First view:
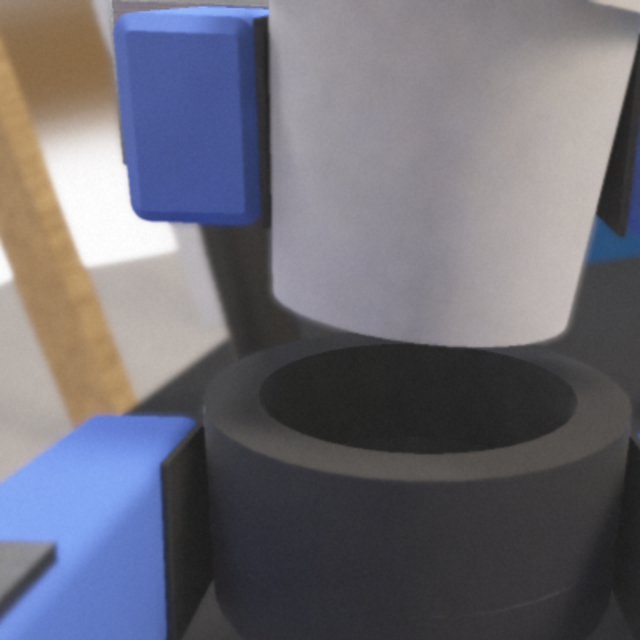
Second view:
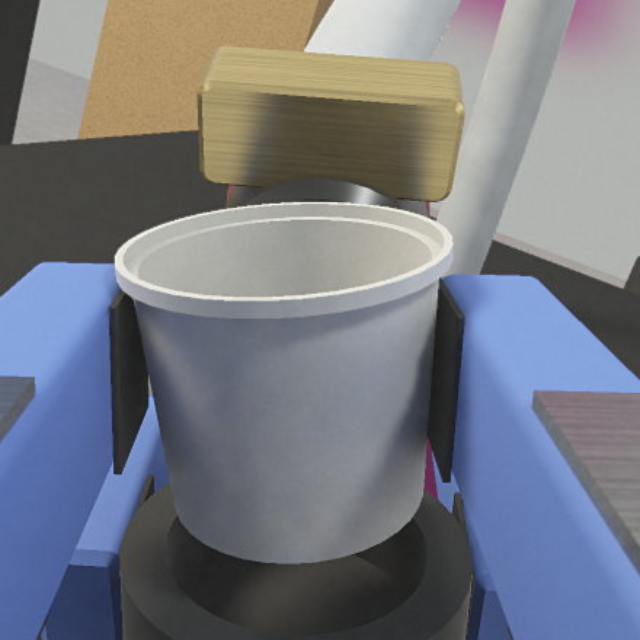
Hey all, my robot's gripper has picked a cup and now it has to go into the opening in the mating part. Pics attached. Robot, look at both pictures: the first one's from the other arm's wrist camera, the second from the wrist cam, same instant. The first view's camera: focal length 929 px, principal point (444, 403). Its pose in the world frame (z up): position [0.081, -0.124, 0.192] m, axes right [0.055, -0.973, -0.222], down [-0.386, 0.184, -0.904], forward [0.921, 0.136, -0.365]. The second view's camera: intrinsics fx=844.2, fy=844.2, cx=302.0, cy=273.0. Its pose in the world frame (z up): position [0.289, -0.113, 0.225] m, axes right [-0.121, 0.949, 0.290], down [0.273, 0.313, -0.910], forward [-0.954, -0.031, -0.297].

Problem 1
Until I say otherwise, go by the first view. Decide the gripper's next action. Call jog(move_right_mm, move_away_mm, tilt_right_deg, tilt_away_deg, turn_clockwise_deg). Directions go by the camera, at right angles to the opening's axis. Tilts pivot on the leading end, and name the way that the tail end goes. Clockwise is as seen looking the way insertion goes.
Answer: jog(0.0, -1.6, -5, 0, 0)
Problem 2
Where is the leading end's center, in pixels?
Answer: (421, 301)
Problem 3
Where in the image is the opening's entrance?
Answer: (419, 390)
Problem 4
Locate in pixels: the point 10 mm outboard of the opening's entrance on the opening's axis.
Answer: (421, 308)
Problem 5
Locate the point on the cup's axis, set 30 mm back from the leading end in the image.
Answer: (453, 26)
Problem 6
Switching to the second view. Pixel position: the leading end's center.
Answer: (298, 484)
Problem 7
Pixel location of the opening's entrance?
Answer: (296, 541)
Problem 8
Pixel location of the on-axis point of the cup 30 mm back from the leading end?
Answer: (286, 279)
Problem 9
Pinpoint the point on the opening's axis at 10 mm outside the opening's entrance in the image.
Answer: (299, 480)
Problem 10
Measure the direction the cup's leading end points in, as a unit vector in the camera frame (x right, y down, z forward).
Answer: [0.05, 0.95, 0.32]
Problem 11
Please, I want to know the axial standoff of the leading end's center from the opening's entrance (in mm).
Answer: 10.5 mm
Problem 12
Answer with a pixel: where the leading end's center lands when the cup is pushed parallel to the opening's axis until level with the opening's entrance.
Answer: (296, 548)
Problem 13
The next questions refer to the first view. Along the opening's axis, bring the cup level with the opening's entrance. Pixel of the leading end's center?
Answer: (419, 385)
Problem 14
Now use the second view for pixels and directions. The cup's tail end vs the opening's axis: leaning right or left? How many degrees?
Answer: Left, 5°
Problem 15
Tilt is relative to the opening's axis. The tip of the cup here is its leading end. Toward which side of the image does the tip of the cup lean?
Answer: Right
